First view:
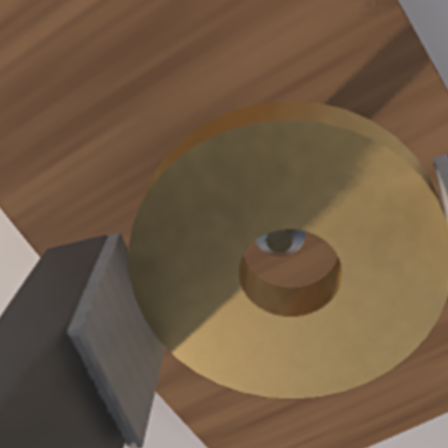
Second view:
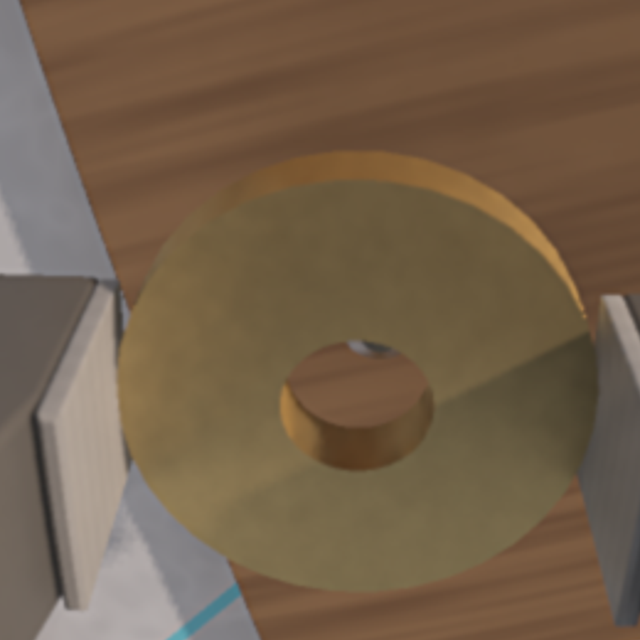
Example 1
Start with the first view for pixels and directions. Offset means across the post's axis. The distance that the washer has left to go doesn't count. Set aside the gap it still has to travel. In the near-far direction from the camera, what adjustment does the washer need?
Move it farther from the camera.

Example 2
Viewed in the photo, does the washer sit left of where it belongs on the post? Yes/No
No

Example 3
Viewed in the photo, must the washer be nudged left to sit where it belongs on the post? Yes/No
Yes
